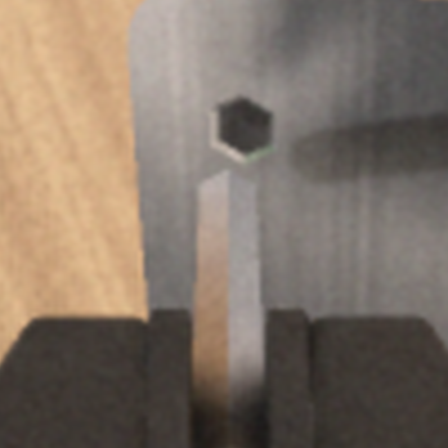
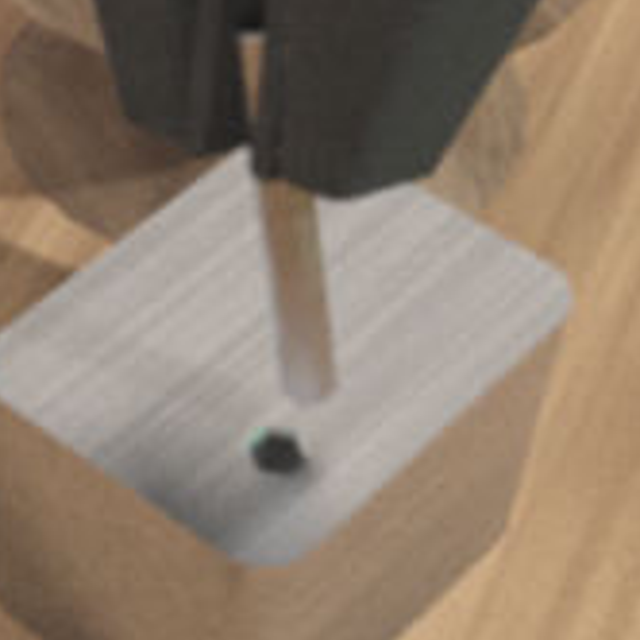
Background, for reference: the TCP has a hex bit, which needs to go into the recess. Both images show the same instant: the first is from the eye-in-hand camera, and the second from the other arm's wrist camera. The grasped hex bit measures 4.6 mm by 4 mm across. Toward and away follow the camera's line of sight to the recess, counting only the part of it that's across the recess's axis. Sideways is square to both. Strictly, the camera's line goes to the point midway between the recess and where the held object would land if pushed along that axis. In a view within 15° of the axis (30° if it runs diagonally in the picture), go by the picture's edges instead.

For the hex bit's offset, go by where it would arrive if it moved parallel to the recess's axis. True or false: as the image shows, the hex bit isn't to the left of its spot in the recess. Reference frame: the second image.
True
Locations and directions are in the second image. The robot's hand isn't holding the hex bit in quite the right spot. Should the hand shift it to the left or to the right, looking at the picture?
It should shift it to the left.
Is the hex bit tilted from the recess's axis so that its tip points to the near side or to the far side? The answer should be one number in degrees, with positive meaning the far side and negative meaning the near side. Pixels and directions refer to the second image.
-6
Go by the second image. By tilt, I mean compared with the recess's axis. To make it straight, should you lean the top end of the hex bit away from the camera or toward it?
toward
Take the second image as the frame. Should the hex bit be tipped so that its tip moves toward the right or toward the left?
Its tip should move toward the left.
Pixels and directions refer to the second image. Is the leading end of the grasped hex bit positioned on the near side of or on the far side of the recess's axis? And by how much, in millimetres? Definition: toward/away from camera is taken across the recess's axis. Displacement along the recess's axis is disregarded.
Far side, 3 mm
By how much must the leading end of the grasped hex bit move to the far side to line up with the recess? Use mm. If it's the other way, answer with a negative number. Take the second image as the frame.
-3
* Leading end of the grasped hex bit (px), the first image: (227, 195)
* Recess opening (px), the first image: (243, 129)
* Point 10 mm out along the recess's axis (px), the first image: (209, 190)
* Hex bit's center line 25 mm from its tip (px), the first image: (228, 396)
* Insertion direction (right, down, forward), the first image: [0.24, -0.57, 0.79]
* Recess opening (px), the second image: (277, 450)
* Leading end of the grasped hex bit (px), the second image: (310, 391)
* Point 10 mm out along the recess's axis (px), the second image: (289, 364)
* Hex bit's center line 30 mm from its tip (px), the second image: (267, 60)
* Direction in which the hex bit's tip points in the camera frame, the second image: [0.20, 0.68, 0.71]
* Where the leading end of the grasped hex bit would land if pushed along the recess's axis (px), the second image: (304, 429)
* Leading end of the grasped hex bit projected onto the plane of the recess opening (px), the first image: (241, 168)
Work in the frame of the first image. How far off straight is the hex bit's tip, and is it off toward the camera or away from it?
8°, away from the camera
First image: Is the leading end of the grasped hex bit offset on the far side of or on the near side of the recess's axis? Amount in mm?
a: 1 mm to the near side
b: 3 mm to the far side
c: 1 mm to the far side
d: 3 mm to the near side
b
